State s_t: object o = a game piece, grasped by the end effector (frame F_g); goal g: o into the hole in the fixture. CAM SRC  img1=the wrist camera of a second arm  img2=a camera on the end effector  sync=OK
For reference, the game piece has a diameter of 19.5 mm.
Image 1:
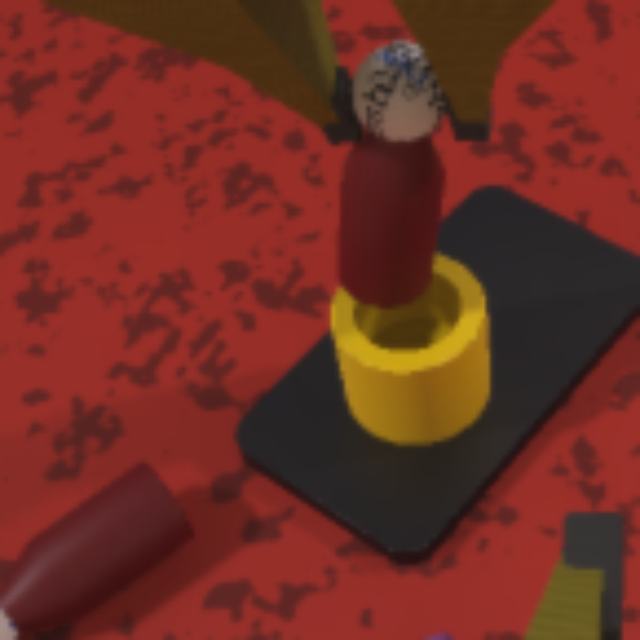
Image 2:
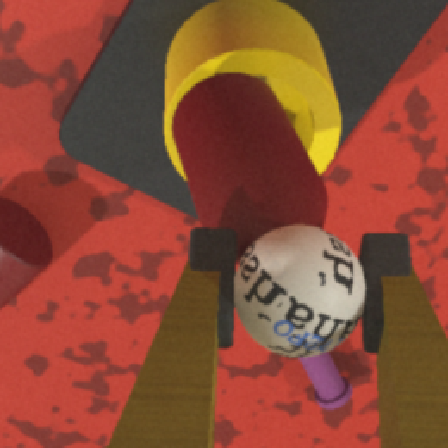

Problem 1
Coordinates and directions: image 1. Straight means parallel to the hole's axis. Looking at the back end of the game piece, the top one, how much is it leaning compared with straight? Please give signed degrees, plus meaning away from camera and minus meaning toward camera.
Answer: -2.0°

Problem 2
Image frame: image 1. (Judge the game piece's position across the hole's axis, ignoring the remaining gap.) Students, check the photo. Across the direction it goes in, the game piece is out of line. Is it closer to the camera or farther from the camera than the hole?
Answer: Farther

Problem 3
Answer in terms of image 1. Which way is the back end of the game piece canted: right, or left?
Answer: It's canted right.

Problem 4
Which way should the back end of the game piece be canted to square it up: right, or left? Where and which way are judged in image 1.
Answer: It should be canted left.

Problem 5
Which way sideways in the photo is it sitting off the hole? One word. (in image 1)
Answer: left
